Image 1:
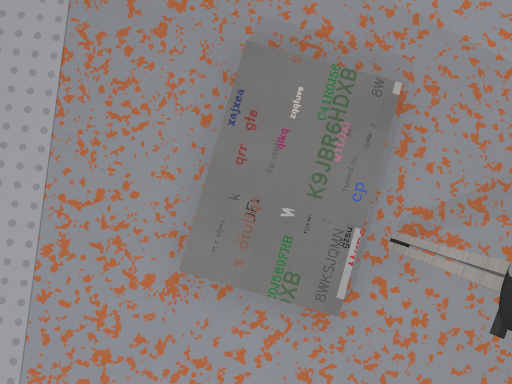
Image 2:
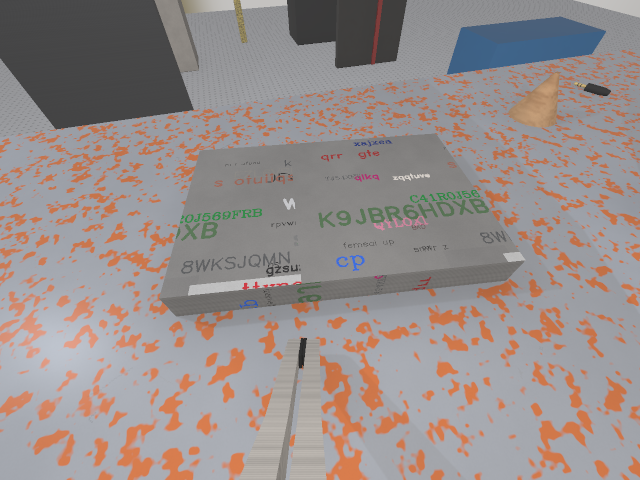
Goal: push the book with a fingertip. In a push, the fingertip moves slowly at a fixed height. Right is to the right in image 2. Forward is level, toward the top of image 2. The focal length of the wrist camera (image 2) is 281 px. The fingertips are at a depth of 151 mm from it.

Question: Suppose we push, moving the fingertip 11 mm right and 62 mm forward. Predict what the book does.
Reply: It slides along with almost no turn.

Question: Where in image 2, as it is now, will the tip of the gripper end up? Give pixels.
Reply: [322, 251]

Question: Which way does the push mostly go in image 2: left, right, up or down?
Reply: up

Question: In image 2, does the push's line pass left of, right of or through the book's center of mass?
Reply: Through it
